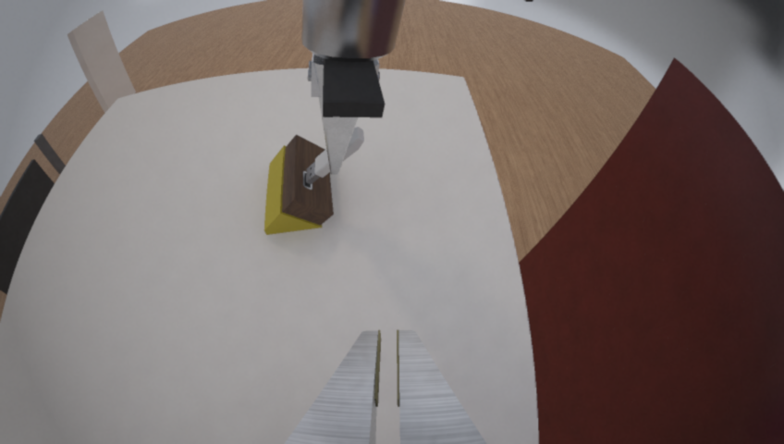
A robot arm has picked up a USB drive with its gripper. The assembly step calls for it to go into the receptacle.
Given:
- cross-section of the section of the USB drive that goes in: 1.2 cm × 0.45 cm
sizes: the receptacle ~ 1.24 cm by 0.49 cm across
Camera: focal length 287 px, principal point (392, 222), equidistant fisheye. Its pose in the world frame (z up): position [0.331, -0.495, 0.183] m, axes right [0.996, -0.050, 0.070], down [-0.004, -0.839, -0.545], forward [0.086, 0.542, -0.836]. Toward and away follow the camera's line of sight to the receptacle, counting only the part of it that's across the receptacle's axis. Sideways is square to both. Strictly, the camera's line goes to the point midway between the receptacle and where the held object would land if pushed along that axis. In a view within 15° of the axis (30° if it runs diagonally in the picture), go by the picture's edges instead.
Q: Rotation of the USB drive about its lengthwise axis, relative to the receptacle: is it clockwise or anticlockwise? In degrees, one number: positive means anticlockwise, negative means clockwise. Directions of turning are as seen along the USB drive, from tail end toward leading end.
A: 0
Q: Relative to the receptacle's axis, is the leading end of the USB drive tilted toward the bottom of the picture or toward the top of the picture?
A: up
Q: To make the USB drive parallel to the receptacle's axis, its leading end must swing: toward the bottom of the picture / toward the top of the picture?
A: down
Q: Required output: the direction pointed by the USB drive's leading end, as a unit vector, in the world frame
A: [-0.71, -0.01, -0.71]
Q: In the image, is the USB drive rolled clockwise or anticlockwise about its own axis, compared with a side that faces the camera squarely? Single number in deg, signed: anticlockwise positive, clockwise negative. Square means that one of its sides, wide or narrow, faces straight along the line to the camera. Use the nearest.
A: 35
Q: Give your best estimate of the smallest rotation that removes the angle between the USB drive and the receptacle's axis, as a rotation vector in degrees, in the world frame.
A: [-4, -2, 4]
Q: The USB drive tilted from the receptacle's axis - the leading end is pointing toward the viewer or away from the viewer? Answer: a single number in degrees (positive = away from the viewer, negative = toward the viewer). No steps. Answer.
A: 4
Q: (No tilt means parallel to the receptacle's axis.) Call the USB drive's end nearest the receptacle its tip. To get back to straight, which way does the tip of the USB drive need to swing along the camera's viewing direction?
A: Toward the camera
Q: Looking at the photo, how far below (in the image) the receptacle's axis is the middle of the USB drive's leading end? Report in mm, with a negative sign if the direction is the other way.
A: -1.2
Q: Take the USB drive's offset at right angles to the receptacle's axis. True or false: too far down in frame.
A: False
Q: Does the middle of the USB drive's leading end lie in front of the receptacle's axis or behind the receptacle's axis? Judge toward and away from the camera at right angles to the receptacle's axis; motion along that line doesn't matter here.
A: behind
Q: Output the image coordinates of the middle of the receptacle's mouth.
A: (307, 180)
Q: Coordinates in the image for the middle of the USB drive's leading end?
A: (308, 176)
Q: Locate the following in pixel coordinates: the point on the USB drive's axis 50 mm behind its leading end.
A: (358, 135)
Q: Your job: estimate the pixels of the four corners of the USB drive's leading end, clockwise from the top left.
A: (306, 168), (311, 171), (310, 184), (305, 182)
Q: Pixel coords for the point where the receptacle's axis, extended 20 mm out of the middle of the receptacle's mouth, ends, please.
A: (324, 162)
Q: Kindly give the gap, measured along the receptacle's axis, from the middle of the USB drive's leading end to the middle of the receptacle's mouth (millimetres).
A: 1.5 mm
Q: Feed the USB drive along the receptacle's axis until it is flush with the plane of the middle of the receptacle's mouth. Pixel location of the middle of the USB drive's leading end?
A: (307, 177)
